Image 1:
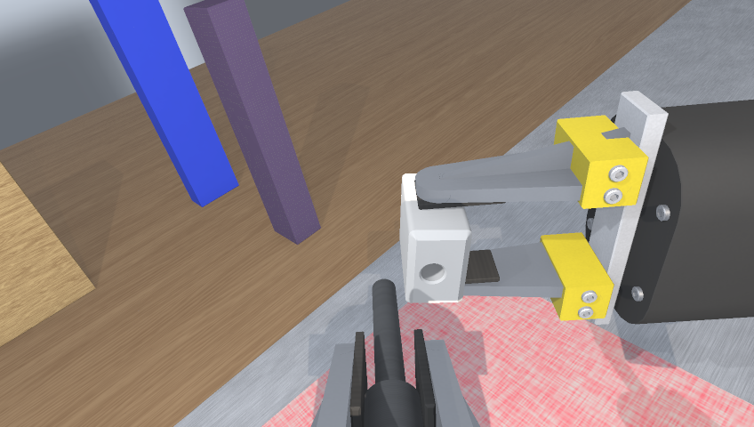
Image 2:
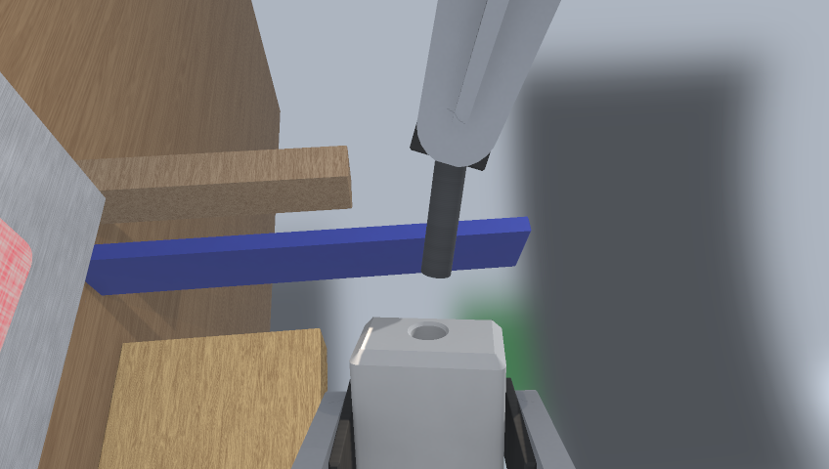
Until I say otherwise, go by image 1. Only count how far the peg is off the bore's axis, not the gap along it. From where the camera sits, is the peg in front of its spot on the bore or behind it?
in front

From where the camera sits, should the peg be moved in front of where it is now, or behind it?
behind

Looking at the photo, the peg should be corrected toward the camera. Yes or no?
No

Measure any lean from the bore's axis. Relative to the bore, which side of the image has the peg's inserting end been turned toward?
Left

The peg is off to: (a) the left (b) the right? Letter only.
a

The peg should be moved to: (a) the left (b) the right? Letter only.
b

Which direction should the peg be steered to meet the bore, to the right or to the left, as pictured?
It should be steered to the right.

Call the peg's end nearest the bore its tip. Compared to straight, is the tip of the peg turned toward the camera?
No

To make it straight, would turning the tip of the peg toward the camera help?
Yes
